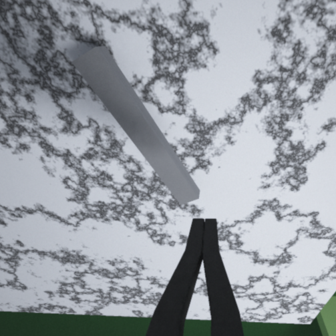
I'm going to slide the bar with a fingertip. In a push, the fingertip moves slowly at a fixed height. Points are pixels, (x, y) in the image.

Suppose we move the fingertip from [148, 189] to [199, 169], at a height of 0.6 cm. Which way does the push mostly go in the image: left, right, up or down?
right

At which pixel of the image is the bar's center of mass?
[149, 140]

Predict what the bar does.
It slides, and turns counterclockwise by about 30° (seen from above).
